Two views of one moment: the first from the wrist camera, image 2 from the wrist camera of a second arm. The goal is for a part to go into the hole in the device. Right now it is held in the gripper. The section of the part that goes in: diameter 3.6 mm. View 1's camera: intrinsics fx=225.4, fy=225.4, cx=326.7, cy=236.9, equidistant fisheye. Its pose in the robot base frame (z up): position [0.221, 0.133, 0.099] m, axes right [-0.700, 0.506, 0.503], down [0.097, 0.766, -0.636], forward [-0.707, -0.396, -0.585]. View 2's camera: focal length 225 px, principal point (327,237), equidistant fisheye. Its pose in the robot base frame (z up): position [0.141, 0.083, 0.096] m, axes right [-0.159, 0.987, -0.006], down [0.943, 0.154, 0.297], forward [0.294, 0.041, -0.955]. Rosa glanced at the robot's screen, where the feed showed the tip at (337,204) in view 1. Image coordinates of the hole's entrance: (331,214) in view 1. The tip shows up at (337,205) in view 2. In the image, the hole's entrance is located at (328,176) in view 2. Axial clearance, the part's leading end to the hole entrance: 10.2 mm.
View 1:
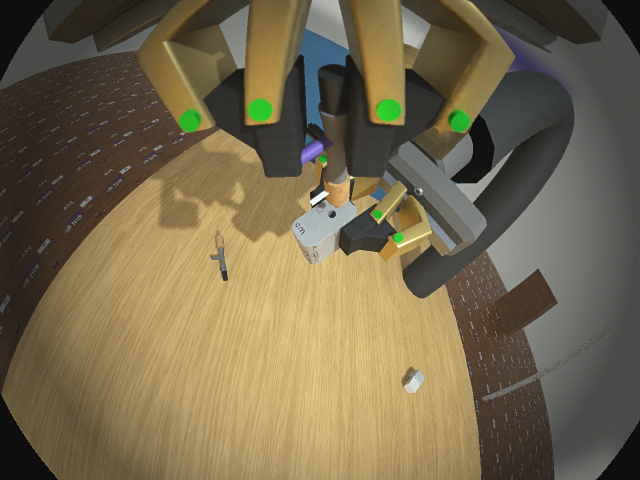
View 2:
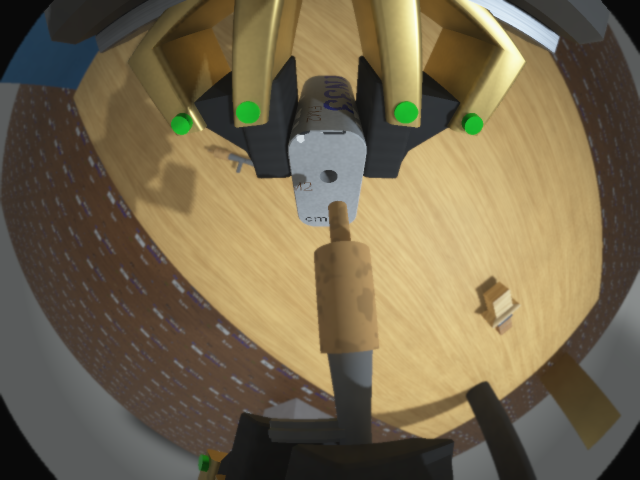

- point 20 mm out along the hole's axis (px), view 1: (332,192)
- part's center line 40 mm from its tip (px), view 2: (355,435)
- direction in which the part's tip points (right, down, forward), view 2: [-0.06, -0.89, 0.45]
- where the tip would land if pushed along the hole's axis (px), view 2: (336,170)
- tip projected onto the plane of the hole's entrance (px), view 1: (337,214)
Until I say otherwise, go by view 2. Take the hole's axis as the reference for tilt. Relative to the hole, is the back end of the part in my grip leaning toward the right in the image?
Yes
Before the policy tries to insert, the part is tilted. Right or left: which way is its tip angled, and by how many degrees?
Left, 3.1 degrees
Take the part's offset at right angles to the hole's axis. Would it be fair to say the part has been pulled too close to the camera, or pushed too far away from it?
pulled
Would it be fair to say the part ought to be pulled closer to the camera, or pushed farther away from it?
pushed
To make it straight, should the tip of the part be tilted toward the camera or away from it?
The tip should be tilted 5.3° away from the camera.
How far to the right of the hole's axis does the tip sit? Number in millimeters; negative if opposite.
+2
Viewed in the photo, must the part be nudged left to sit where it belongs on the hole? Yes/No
Yes
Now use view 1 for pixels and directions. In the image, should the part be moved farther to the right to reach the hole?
No
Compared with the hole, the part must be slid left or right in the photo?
Left
